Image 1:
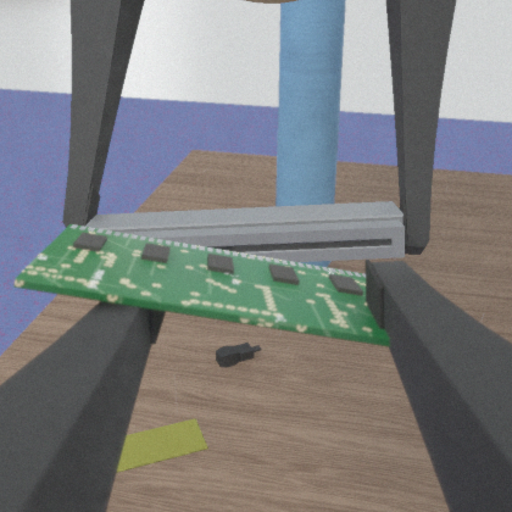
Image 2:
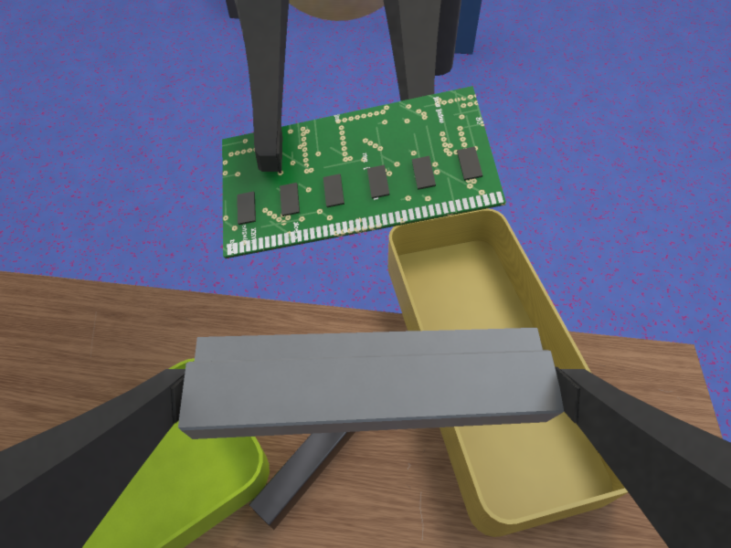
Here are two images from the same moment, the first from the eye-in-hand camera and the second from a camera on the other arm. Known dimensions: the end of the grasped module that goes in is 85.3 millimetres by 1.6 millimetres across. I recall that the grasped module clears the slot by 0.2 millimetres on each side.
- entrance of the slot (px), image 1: (243, 249)
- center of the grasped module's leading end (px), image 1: (247, 257)
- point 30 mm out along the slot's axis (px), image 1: (241, 288)
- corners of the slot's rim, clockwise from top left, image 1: (101, 252), (385, 239), (385, 246), (102, 258)
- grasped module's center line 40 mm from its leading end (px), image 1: (262, 313)
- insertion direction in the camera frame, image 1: [0.00, -0.16, 0.99]
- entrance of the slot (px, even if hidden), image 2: (371, 338)
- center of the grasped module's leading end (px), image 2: (361, 231)
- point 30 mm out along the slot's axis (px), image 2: (366, 247)
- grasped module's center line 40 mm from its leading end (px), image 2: (346, 126)
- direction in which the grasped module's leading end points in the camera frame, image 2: [0.13, 0.90, -0.41]
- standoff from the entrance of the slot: 30.5 mm
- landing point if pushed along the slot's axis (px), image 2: (367, 327)
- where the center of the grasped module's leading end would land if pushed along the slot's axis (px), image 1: (248, 222)
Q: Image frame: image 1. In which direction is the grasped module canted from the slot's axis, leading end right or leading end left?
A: left
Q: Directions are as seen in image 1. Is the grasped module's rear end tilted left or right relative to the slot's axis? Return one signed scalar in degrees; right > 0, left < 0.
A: 4.1
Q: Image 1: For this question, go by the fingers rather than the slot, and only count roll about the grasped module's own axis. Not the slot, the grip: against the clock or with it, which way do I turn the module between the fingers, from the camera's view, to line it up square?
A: against
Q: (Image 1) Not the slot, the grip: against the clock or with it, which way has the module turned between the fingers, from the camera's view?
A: with
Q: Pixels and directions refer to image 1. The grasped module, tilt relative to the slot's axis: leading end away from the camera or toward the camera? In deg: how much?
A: away, 4.7°
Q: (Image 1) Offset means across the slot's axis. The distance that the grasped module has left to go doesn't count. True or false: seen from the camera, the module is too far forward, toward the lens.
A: True
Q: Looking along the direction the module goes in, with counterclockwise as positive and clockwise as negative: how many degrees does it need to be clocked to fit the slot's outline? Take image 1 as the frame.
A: 13.7°
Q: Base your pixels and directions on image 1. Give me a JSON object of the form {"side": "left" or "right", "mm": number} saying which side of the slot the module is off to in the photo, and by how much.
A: {"side": "right", "mm": 1.2}
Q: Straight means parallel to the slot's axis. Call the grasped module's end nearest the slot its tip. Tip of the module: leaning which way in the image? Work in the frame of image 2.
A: Right
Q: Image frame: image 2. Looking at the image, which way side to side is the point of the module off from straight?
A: Right
